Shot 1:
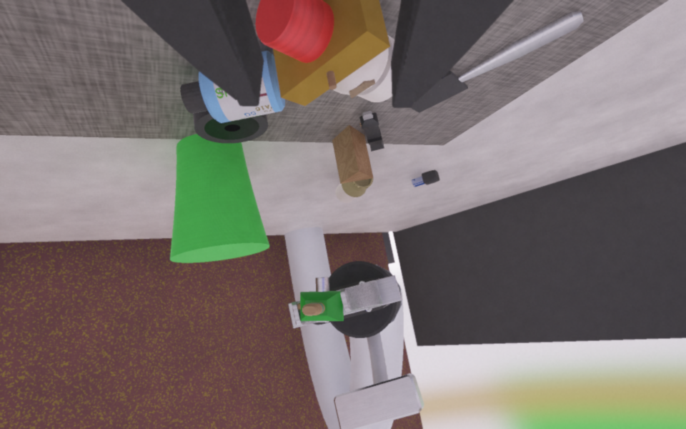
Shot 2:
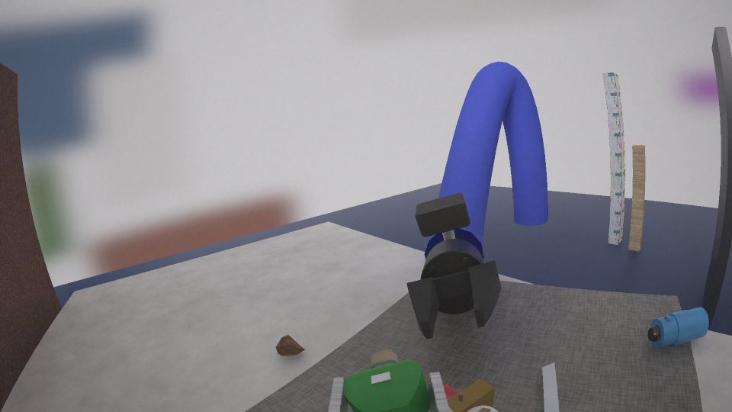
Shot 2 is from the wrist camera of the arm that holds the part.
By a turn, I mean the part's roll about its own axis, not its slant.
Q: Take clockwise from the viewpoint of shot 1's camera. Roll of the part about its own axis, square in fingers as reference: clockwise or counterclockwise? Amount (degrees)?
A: clockwise, 13°
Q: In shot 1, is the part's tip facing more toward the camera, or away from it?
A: toward
